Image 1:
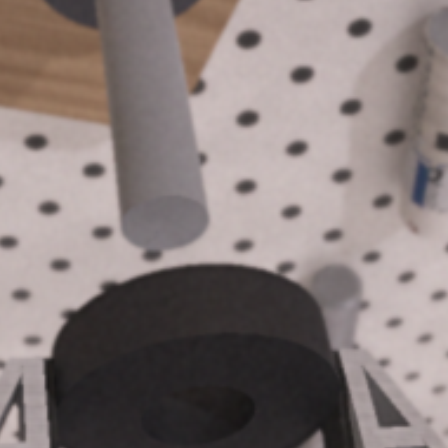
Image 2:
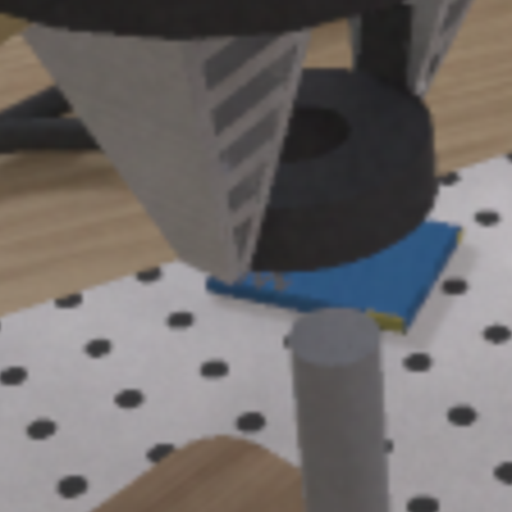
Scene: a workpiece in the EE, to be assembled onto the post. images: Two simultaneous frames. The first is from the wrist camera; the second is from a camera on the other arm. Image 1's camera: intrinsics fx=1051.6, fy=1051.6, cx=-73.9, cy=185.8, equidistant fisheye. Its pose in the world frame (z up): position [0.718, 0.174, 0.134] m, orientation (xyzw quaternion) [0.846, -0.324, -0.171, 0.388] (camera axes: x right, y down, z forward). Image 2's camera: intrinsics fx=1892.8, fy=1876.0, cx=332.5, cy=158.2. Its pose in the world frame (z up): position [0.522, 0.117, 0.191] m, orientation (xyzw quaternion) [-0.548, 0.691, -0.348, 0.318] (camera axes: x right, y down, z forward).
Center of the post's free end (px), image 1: x=165, y=224
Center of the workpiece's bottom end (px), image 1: x=188, y=348
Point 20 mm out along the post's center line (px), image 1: x=184, y=387
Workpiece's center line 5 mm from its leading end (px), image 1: x=195, y=392
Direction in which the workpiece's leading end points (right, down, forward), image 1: [0.03, -0.73, 0.69]
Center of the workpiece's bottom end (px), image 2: x=305, y=198
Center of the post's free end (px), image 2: x=334, y=336
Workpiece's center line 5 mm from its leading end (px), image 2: x=300, y=156
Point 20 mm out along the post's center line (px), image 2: x=323, y=181
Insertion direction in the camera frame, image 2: [0.06, 0.83, 0.55]
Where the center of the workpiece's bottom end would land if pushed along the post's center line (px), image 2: x=316, y=328
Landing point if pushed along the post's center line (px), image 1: x=171, y=210
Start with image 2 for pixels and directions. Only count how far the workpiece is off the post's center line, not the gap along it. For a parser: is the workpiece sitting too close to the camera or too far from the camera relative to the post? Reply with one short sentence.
It is too far from the camera.
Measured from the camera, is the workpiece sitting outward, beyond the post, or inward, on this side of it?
Outward
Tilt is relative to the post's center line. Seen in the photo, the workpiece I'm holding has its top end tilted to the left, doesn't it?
Yes
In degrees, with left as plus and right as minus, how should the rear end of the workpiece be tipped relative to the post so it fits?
-3°
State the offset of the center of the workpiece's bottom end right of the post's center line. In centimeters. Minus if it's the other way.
-0.2
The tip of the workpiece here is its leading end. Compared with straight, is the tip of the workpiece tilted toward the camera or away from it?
The tip is tilted 2° toward the camera.
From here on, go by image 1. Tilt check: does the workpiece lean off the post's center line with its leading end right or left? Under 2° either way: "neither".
neither
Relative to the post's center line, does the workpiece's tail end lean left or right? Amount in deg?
Right, 1°
